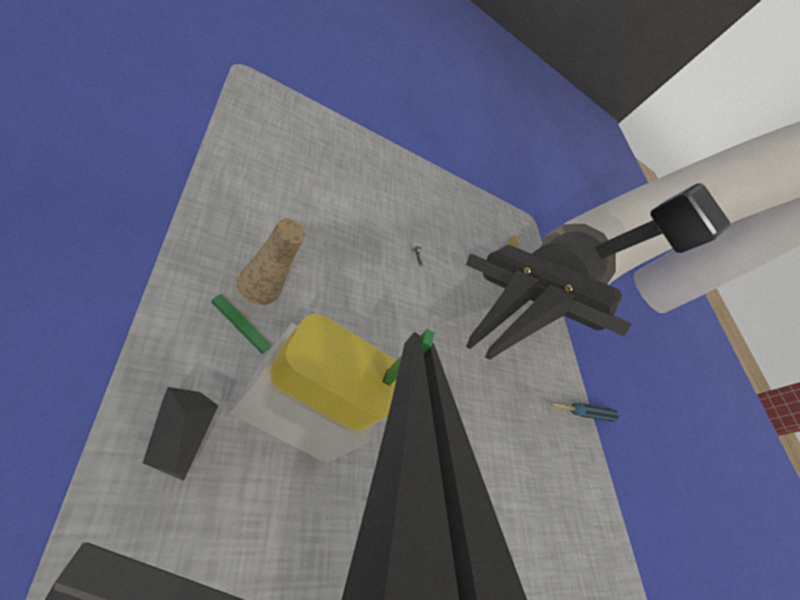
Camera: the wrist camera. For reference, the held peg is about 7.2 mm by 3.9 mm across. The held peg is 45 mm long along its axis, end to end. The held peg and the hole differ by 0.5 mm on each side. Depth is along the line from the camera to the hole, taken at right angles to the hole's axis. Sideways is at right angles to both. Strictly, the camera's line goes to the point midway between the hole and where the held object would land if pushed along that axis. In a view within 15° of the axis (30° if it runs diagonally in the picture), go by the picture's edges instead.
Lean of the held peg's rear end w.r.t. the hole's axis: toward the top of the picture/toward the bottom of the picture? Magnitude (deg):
up, 5 deg
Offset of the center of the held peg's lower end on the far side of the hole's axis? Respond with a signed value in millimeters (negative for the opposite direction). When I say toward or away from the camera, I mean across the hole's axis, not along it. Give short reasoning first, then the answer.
Leading end at (389,377), hole at (388,377)
Gap along the axis ≈ 0.6 mm
Pushed straight in, it lands at (388,377)
Its miss has a component of 0.0 px nearer to the camera
Scale that way ≈ 1.59 px/mm
Offset = 0.0 / 1.59 = 0.0 mm
Answer: 0.0
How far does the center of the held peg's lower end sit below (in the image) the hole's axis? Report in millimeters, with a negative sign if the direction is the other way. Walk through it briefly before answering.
Leading end at (389,377), hole at (388,377)
Gap along the axis ≈ 0.6 mm
Pushed straight in, it lands at (388,377)
Its miss has a component of 0.0 px toward the top of the picture
Scale that way ≈ 2.02 px/mm
Offset = 0.0 / 2.02 = 0.0 mm
Answer: 0.0
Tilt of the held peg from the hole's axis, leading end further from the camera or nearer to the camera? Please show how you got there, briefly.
If it were straight, the held peg would be seen about 38° from end-on
It's seen about 31° from end-on
Its rear end leans 38 - 31 = 7° nearer to the camera, so its leading end points further from the camera
Answer: further
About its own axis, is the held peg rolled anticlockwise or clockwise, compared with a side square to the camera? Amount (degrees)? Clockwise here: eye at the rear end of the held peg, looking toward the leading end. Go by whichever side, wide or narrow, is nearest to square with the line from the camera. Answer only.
anticlockwise, 24 deg
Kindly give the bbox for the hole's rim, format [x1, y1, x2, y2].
[382, 368, 394, 386]
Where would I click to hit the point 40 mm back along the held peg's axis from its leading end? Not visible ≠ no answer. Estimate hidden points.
(423,342)
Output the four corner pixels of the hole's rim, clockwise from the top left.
(386,368), (394,373), (390,386), (382,381)
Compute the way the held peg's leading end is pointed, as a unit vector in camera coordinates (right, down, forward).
[-0.39, 0.51, 0.77]
